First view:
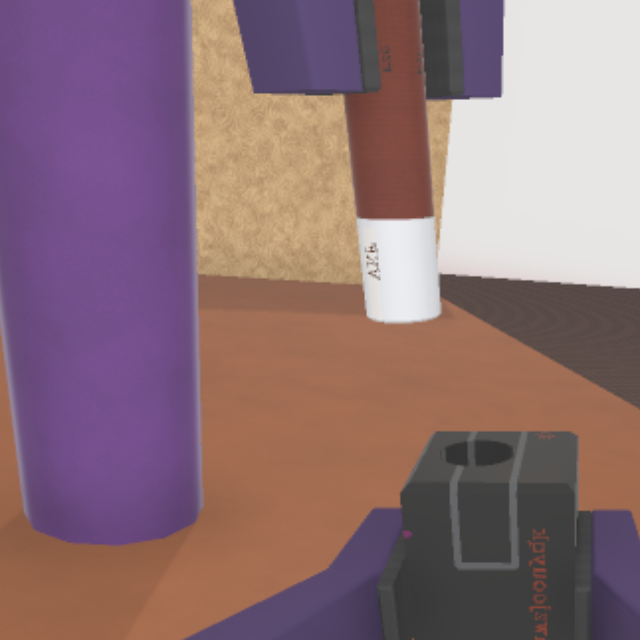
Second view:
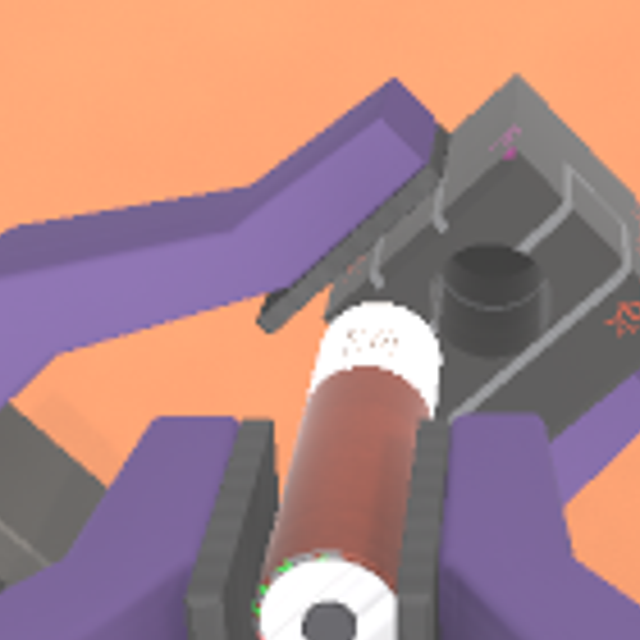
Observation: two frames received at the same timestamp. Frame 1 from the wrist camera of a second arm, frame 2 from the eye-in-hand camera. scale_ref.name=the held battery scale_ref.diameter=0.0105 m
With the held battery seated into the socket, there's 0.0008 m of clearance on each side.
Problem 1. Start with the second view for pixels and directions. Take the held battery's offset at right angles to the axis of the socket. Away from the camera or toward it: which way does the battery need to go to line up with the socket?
away

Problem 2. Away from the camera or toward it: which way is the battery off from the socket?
toward

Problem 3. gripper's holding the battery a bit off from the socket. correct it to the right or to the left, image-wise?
to the right
